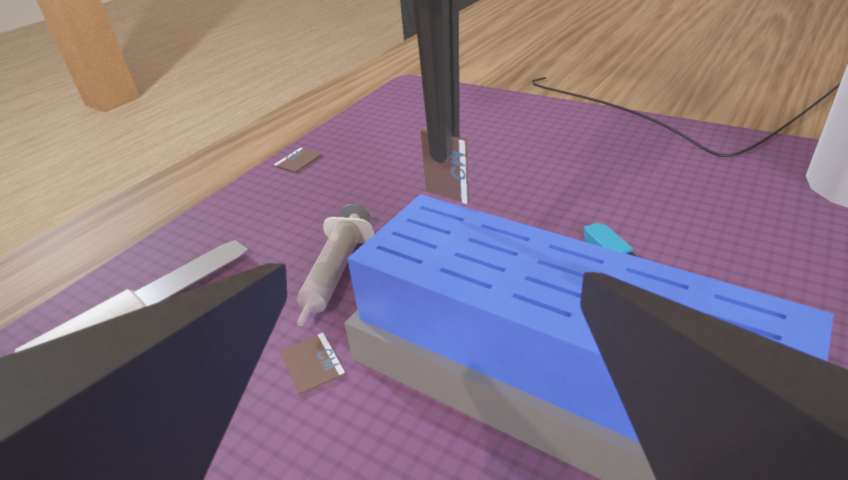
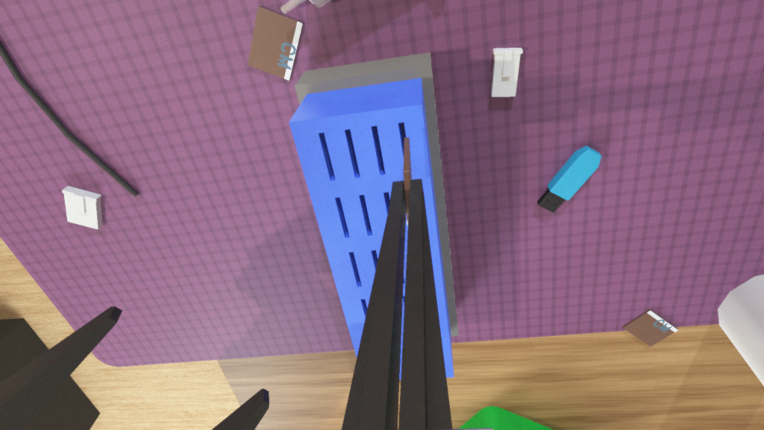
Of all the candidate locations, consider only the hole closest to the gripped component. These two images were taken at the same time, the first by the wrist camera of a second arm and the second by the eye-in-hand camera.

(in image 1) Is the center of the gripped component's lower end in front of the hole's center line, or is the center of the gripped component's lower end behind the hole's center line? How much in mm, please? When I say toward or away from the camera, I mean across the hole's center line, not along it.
in front, 0.3 mm

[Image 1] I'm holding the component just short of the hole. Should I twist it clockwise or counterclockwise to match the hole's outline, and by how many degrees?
Counterclockwise, 4 degrees.

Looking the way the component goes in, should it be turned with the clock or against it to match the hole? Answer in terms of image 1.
Against it

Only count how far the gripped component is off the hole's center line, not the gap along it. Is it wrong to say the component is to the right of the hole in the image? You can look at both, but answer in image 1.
No

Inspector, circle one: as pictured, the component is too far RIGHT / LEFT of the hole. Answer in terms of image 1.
Right

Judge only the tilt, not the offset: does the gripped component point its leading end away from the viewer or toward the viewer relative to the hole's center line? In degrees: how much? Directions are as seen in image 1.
toward, 2°

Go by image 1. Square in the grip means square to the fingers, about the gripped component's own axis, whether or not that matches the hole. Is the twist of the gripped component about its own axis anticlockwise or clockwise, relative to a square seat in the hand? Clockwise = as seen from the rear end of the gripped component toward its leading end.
clockwise
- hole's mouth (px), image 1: (441, 213)
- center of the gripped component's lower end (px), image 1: (447, 196)
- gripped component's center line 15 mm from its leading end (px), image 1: (445, 168)
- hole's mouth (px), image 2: (404, 148)
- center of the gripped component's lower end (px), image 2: (408, 162)
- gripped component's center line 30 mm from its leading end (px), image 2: (408, 197)
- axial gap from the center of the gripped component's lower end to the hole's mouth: 9.6 mm
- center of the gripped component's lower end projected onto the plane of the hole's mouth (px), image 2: (409, 153)
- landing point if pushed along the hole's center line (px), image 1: (448, 213)
